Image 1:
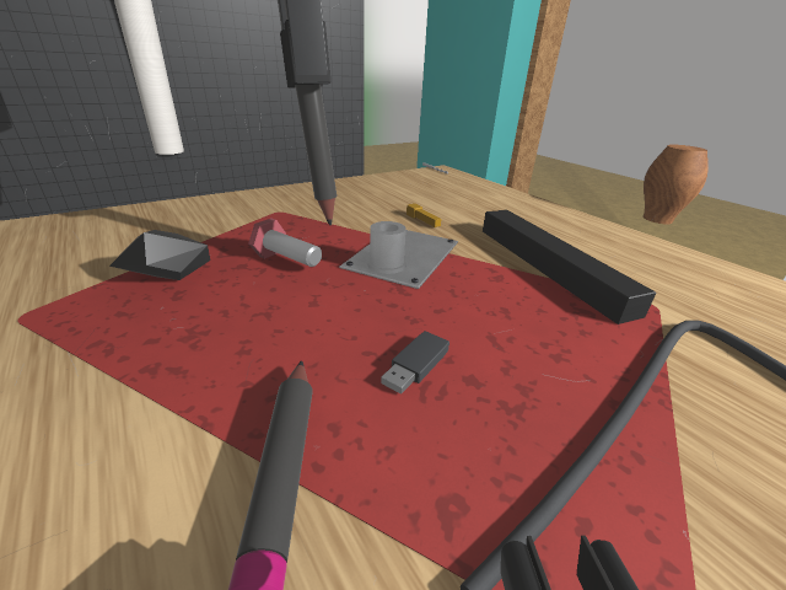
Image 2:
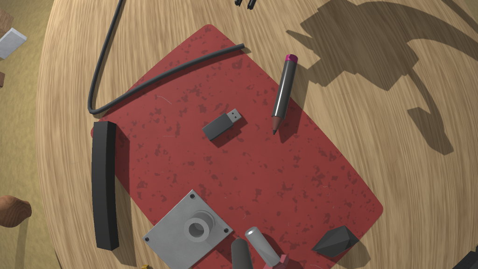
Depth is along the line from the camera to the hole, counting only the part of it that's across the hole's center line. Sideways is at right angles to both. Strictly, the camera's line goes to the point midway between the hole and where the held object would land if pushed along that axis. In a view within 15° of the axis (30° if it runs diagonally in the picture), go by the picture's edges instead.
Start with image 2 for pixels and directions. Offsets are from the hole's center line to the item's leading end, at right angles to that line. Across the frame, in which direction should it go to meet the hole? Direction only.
left
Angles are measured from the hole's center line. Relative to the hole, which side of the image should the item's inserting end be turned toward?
Right
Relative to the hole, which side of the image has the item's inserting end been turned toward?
Left
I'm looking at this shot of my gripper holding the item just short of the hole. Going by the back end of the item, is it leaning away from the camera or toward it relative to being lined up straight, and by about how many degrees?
Away from the camera, 5.8°
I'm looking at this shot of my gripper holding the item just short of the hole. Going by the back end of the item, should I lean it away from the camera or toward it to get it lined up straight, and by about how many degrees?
Toward the camera, 5.8°
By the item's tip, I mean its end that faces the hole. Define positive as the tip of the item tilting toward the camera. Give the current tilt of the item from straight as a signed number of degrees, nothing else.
5.8
